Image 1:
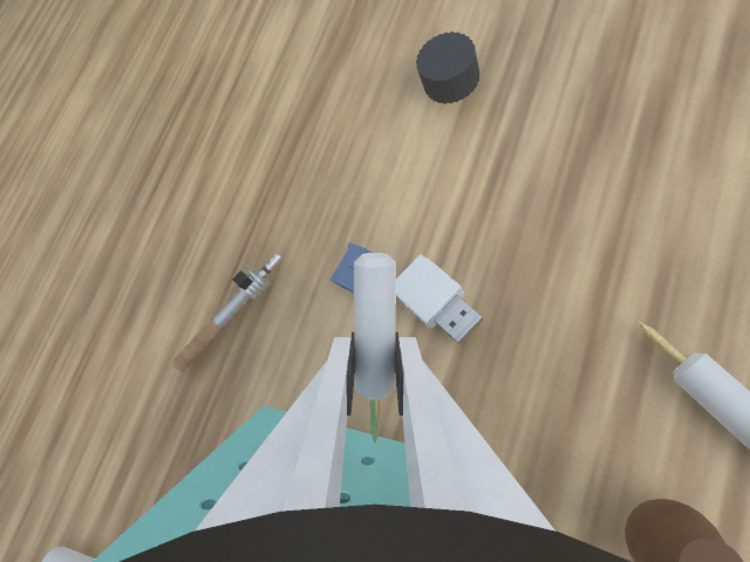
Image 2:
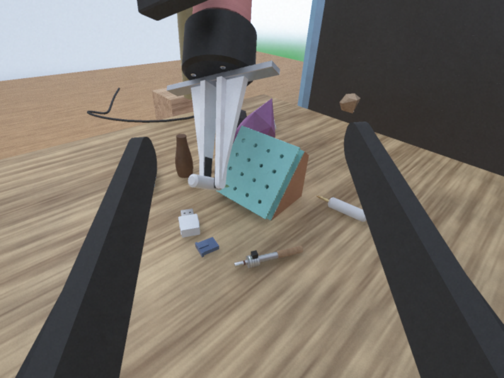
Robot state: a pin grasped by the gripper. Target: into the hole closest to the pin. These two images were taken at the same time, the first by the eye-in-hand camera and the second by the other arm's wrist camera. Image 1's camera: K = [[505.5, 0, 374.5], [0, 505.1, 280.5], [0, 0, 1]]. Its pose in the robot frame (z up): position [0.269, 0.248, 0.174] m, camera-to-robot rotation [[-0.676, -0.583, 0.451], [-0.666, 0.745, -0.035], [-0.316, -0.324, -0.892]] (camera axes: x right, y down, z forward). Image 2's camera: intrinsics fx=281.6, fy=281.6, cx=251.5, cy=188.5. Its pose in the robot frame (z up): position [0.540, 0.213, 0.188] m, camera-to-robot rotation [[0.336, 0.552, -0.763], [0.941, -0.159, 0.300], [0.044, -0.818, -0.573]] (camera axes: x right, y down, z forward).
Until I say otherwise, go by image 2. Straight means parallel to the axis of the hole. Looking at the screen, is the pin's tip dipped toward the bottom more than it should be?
No
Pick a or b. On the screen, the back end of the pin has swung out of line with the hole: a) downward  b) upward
a
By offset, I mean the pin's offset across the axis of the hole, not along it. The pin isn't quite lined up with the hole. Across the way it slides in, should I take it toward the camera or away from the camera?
toward
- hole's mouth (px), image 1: (367, 459)
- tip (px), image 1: (375, 442)
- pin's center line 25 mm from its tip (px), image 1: (375, 366)
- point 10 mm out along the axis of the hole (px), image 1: (367, 432)
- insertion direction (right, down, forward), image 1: [0.01, 0.94, 0.35]
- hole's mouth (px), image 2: (234, 188)
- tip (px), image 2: (229, 186)
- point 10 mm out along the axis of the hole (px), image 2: (229, 186)
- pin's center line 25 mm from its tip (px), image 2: (214, 184)
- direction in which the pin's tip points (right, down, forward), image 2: [0.49, 0.08, 0.86]
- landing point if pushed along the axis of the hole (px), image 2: (233, 187)
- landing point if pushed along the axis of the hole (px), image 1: (375, 461)
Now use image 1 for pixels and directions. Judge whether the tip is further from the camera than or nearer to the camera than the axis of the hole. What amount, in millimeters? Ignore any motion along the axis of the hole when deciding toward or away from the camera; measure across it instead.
0.9 mm nearer
